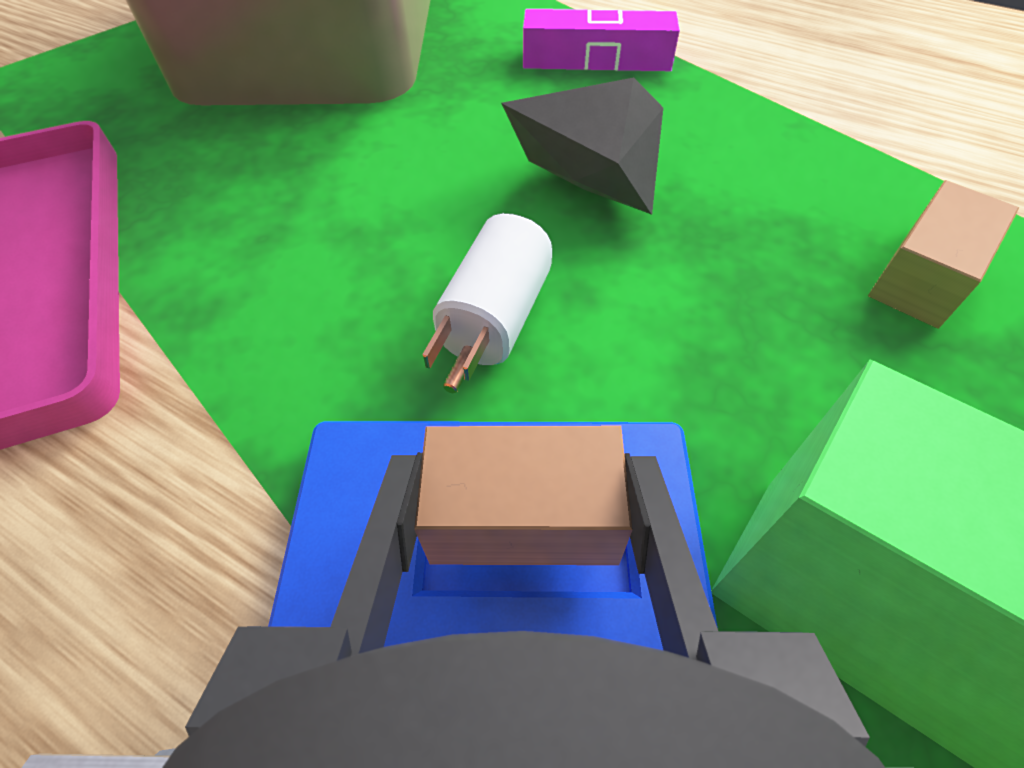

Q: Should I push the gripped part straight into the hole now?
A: Yes. It's lined up and straight, so slide it straight in.
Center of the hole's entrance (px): (526, 526)
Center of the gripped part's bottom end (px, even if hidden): (523, 516)
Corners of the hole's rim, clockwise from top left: (432, 470), (620, 470), (632, 590), (420, 588)
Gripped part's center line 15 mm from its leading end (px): (523, 490)
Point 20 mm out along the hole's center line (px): (526, 494)
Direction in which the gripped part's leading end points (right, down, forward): [0.03, 0.57, 0.82]
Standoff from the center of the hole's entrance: 9.6 mm
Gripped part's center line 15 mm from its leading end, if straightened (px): (524, 491)
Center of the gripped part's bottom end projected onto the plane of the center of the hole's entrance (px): (523, 530)
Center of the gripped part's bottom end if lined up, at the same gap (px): (526, 512)
